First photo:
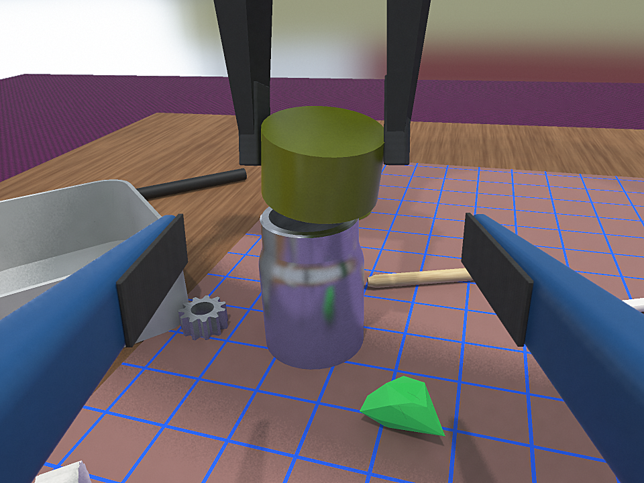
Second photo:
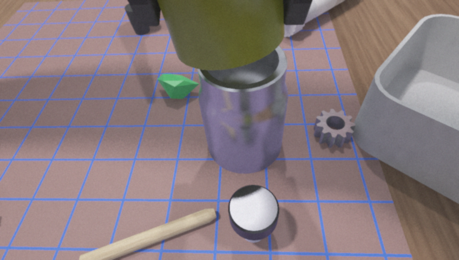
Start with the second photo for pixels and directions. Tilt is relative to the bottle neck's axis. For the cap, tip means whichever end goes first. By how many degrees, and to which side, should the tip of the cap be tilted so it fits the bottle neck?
7° to the left
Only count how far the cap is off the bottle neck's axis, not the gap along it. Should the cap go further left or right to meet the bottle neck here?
right
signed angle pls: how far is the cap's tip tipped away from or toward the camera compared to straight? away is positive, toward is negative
-7°
